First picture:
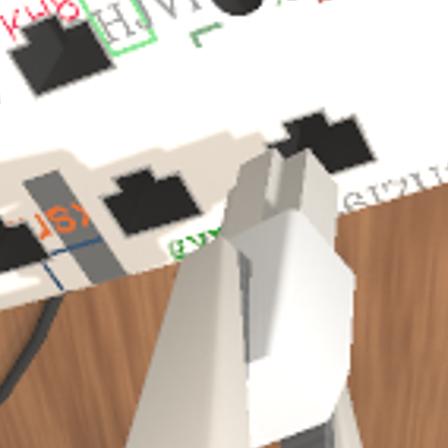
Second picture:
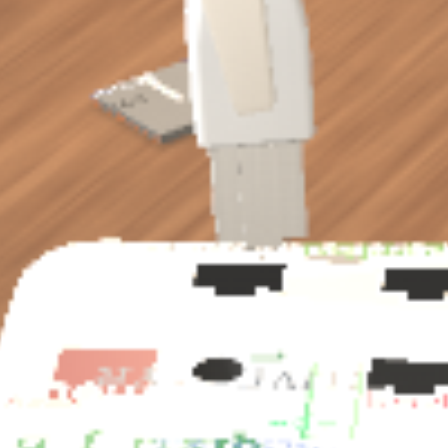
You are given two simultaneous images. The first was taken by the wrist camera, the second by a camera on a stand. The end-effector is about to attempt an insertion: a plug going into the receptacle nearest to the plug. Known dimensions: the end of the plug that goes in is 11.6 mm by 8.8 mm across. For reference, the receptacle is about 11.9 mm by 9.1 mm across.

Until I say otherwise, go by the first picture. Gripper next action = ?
Turn the plug 10° clockwise, as seen from its tail end. Move the plug 3.8 mm right. Then push it straight in.
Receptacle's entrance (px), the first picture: (321, 152)
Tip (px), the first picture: (283, 187)
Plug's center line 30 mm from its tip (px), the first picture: (256, 366)
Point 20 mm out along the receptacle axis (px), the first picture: (306, 254)
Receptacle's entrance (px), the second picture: (238, 277)
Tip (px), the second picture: (260, 230)
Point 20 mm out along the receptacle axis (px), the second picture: (231, 140)
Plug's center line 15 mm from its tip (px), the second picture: (253, 126)
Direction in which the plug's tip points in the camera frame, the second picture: [0.03, 0.85, 0.53]
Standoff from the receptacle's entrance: 8.0 mm
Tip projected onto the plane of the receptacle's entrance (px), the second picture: (263, 283)
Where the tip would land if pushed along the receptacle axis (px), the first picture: (290, 149)
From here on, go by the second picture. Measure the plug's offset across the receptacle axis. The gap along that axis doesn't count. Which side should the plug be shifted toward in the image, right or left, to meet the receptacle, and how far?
Left, 3.2 mm
